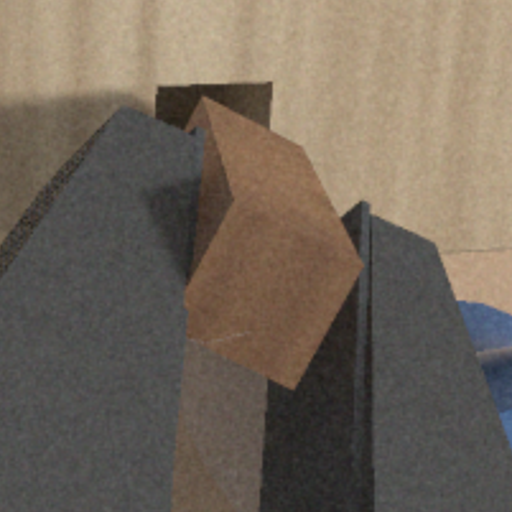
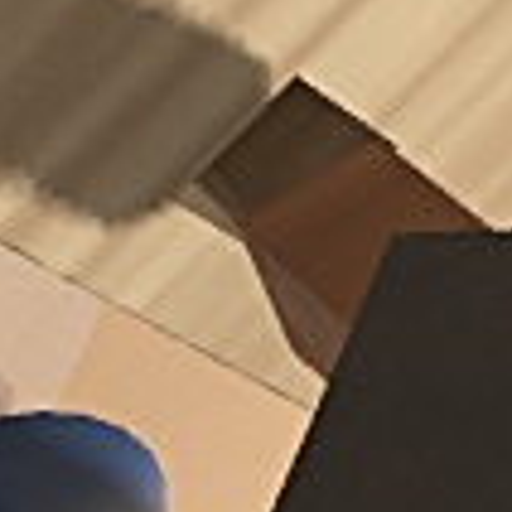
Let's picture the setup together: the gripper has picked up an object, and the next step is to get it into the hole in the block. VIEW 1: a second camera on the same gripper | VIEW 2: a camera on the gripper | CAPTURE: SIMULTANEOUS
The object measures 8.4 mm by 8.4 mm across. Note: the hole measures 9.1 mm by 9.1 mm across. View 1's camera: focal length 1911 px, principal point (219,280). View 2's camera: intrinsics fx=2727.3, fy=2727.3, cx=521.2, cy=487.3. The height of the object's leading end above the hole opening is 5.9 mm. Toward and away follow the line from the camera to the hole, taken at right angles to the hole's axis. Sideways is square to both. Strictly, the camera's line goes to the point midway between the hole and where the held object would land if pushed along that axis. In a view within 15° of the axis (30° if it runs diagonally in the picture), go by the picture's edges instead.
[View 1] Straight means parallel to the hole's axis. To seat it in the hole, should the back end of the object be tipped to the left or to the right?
right
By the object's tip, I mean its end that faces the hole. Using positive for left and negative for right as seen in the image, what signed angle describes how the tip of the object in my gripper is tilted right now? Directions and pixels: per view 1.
-3°
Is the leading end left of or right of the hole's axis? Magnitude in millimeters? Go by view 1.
Left, 0.2 mm
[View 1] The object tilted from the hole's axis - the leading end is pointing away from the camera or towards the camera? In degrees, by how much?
Away, 15°
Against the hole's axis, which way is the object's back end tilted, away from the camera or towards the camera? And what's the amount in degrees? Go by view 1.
Towards, 15°
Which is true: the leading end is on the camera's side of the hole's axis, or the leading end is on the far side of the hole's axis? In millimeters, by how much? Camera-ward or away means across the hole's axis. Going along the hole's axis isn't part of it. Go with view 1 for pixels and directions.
Camera's side, 0.1 mm
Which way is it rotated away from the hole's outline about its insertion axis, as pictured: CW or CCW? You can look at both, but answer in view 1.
CW
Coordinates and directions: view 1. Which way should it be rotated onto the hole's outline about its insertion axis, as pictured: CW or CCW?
CCW
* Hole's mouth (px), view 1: (212,139)
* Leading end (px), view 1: (226,171)
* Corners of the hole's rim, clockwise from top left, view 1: (156,85), (273,81), (265,190), (151,195)
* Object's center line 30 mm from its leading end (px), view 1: (259,280)
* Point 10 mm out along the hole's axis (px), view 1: (242,194)
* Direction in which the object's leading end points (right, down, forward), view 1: [-0.06, -0.27, 0.96]
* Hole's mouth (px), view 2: (287,173)
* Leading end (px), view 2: (334,245)
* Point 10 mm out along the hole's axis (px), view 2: (372,299)
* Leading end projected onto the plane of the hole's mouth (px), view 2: (284,171)
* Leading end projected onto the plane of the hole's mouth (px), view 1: (208,139)
